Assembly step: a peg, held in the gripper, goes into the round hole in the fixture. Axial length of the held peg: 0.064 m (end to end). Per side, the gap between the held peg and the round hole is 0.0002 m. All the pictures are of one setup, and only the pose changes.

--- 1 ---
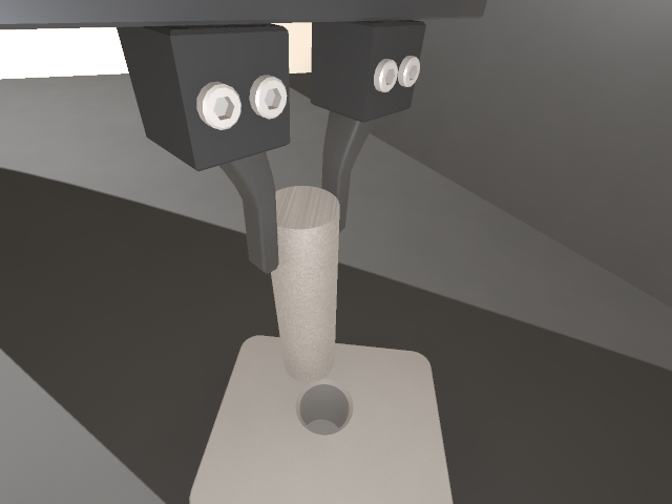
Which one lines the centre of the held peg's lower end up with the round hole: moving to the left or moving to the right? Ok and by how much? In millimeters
Right, 6 mm

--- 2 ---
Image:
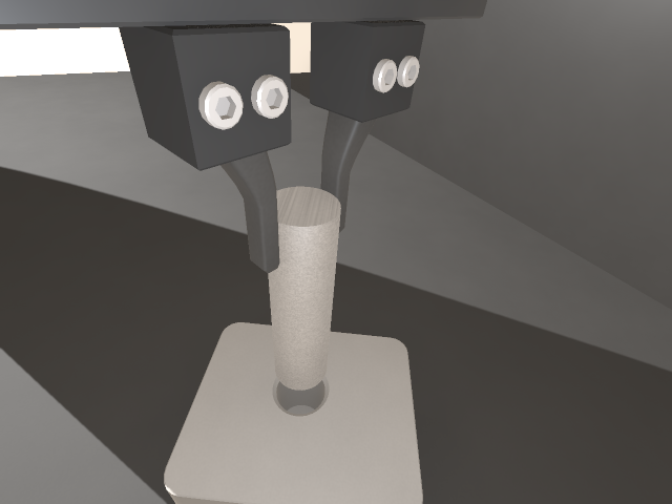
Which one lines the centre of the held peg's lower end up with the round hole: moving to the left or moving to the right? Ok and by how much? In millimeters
0 mm

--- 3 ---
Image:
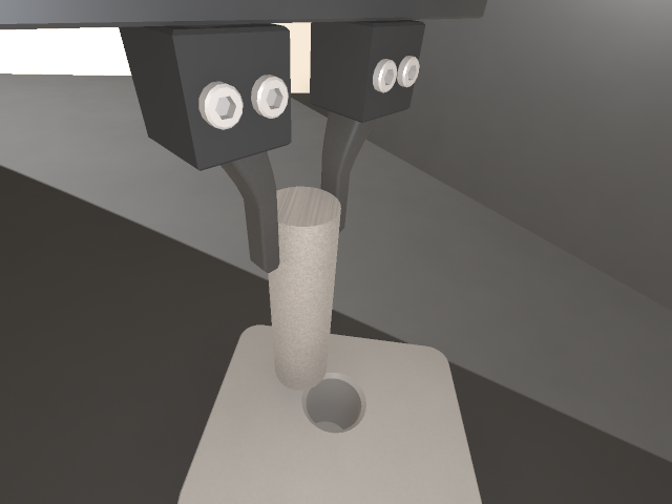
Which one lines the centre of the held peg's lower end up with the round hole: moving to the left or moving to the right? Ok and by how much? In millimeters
Right, 12 mm

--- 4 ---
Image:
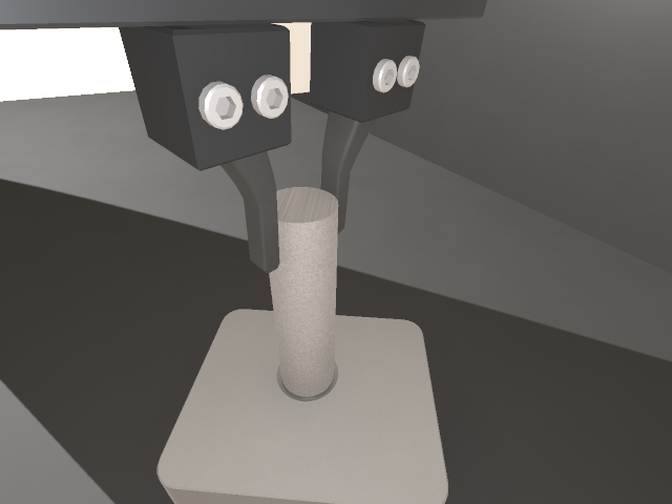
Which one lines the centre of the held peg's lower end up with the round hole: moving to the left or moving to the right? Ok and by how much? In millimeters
0 mm

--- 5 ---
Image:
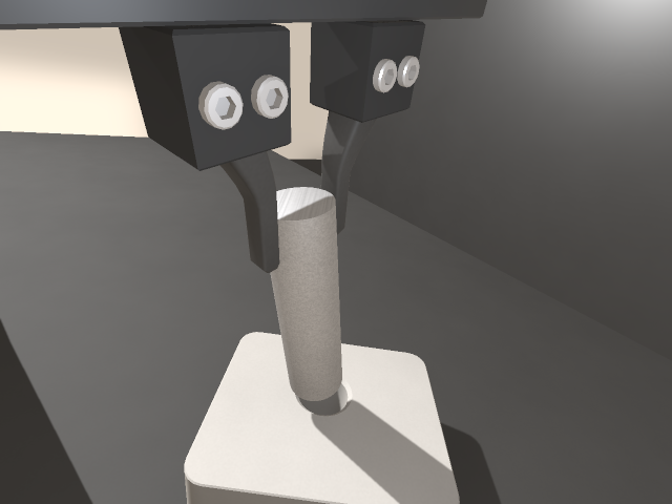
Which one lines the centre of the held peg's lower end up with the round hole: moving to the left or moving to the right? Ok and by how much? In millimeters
Right, 3 mm

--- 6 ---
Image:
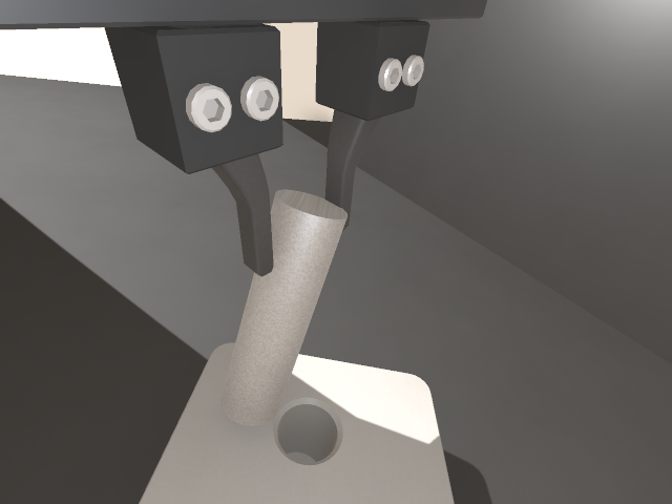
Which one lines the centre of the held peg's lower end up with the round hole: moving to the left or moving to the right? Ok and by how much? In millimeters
Right, 18 mm

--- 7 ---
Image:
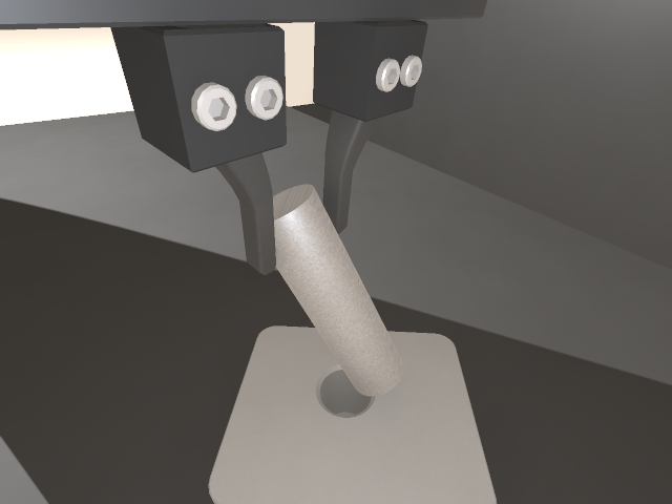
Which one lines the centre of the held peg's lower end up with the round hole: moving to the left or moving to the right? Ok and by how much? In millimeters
Left, 10 mm

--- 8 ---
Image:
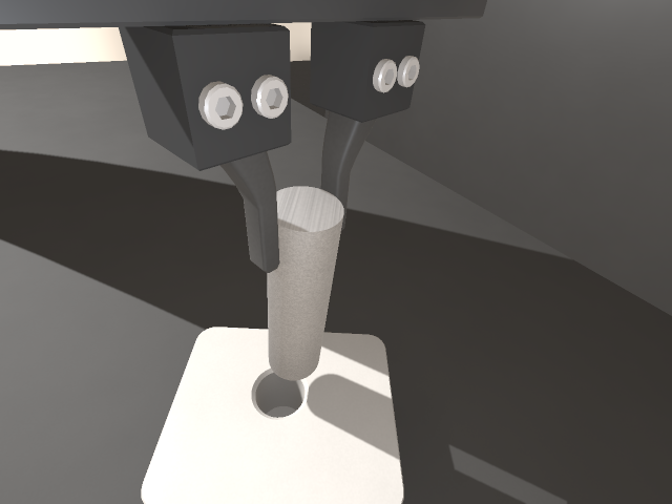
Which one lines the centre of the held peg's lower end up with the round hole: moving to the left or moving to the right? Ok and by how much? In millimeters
Left, 5 mm
